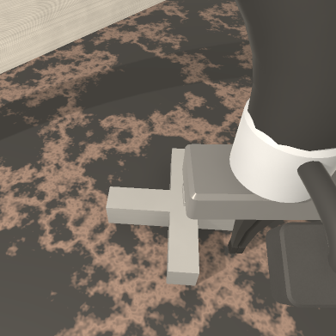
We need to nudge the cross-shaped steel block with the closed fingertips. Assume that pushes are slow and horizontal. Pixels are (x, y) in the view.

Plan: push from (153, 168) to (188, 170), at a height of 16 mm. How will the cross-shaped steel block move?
It slides, and turns clockwise by about 15° (seen from above).
